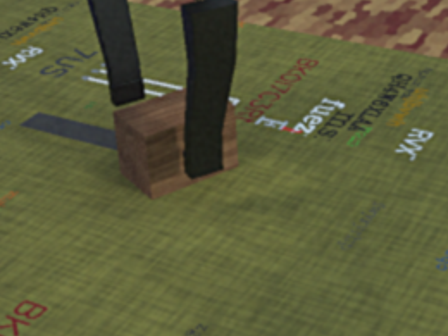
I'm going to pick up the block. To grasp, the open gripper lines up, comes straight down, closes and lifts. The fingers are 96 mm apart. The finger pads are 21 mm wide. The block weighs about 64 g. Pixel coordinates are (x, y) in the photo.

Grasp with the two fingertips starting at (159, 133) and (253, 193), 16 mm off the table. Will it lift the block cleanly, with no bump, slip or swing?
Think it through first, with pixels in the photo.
Way in: clear.
The fingers overlap it by 28 mm from their tips.
Width at the pads: 39 mm
Once gripped, the pads press on it head-on.
Weight: about 64 g
Center of mass: (176, 139), 2 mm horizontally from the middle of where it's gripped
The pads can hold that.
Answer: Yes.
